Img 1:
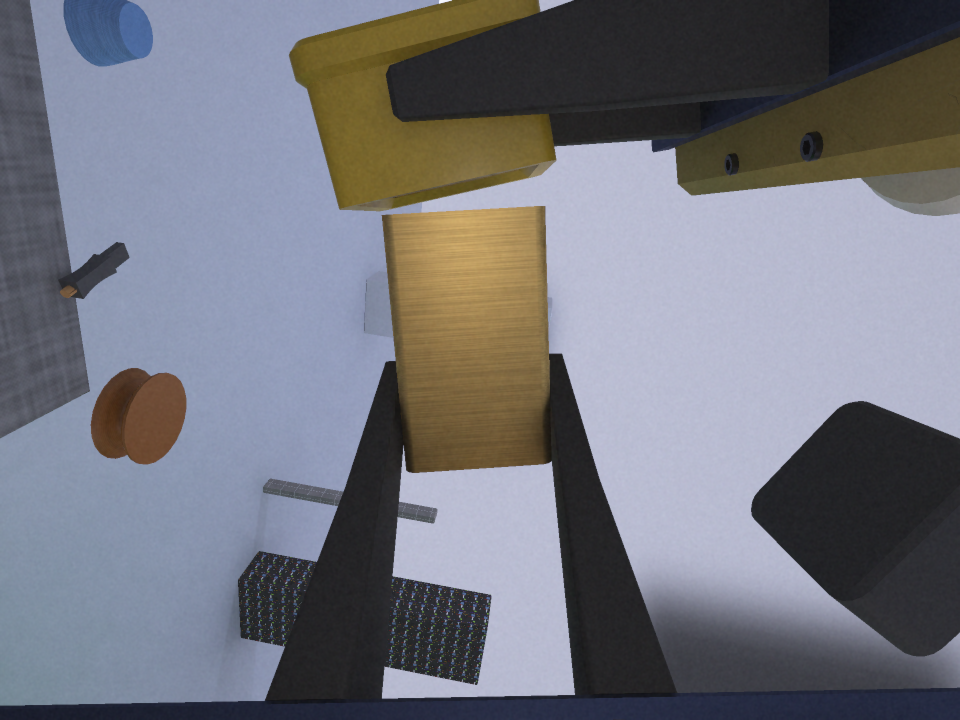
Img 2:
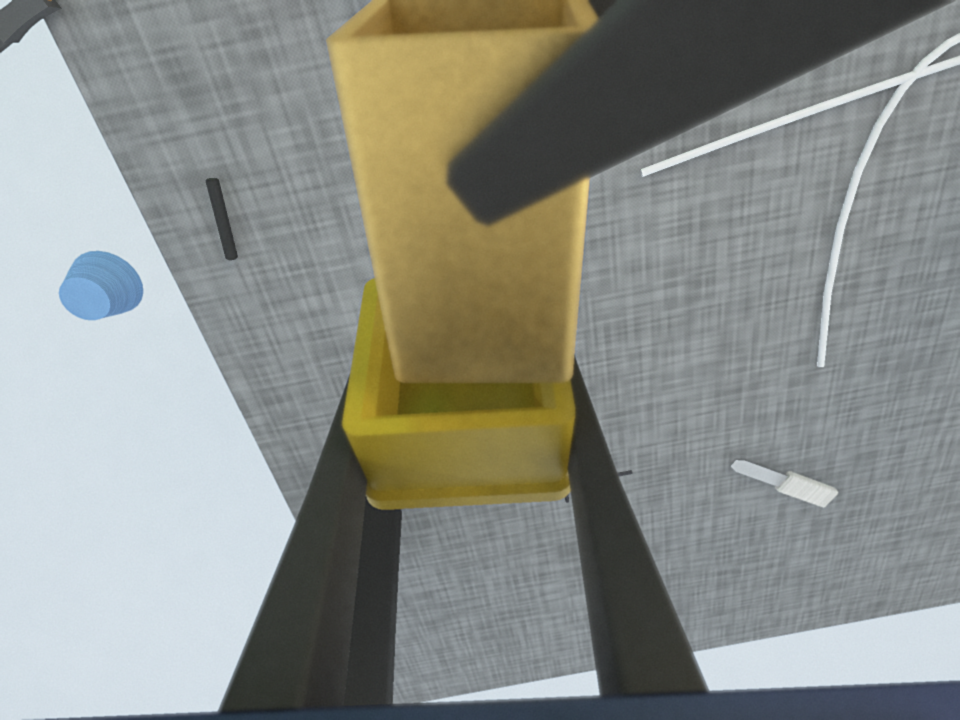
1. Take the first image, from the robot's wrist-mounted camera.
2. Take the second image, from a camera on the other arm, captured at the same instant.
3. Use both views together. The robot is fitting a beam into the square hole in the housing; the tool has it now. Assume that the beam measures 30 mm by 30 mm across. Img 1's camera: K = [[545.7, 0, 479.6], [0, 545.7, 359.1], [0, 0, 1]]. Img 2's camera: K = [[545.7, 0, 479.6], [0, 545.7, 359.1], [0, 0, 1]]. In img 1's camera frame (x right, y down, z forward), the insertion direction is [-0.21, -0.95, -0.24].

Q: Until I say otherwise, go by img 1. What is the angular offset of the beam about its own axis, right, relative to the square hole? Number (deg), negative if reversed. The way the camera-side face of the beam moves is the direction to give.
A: 4

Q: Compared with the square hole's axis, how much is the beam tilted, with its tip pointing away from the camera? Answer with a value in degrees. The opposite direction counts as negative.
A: 0

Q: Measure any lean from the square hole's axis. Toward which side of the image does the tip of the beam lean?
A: Right

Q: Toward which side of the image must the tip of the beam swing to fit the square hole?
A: Left

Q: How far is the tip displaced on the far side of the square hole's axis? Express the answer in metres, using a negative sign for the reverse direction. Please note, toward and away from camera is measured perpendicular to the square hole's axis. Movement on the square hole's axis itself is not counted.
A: -0.006

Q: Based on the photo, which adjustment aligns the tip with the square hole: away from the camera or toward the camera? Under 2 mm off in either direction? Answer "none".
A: Away

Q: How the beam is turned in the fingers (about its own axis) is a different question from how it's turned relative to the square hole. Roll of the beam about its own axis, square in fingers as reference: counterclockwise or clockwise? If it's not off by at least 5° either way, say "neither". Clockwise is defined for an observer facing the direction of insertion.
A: neither
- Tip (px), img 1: (463, 212)
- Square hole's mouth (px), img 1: (453, 189)
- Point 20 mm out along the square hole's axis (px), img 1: (473, 281)
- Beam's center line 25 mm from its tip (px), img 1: (470, 331)
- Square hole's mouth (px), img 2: (457, 341)
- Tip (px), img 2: (485, 327)
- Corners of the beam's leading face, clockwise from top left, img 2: (417, 283), (561, 281), (573, 382), (393, 382)
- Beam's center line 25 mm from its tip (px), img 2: (479, 200)
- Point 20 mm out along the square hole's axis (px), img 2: (447, 261)
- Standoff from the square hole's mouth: 0.005 m
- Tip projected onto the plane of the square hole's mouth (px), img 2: (487, 344)
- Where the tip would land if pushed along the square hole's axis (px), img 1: (457, 187)

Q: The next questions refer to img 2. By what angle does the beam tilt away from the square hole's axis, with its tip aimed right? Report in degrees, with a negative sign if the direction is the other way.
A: -1

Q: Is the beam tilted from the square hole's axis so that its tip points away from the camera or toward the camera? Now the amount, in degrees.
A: 9° toward

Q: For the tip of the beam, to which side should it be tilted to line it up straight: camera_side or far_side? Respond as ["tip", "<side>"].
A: ["tip", "far_side"]
